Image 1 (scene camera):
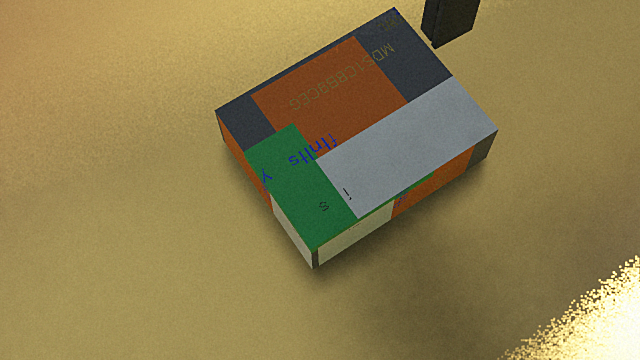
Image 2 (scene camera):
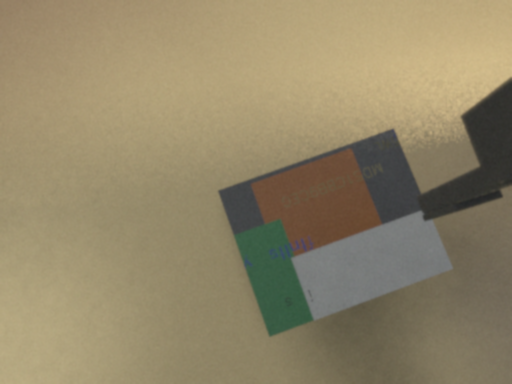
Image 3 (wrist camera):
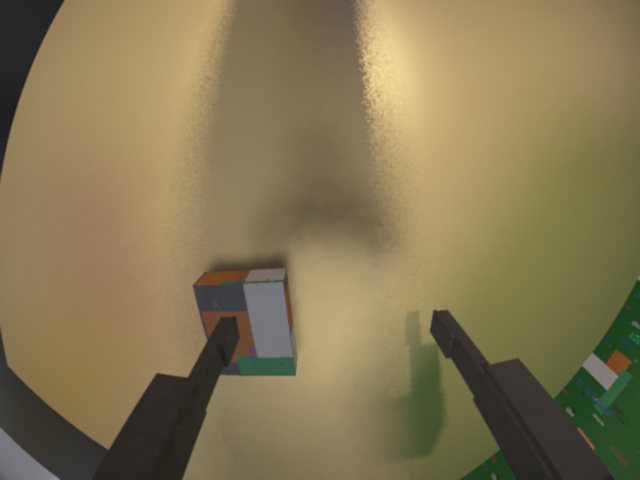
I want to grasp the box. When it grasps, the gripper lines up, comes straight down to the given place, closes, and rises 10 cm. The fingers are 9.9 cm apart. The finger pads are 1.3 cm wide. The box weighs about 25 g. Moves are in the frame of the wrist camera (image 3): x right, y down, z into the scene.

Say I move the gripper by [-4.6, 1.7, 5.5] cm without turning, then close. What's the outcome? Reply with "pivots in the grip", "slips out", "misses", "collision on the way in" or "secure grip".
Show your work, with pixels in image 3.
Open fingertips: [200, 323] and [336, 325]
Their height above the table: 0.8 cm
Way in: clear.
The fingers overlap it by 1.5 cm from their tips.
Width at the pads: 5.8 cm
Once gripped, the pads press on it head-on.
Weight: about 25 g
Center of mass: [249, 325], 0.3 cm horizontally from the middle of where it's gripped
The pads can hold that.
Answer: secure grip

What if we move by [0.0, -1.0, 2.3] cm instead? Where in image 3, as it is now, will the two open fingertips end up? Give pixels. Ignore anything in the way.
[248, 298] and [417, 294]

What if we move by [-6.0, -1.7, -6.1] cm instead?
[58, 308] and [312, 328]

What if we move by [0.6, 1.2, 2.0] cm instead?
[258, 337] and [426, 331]
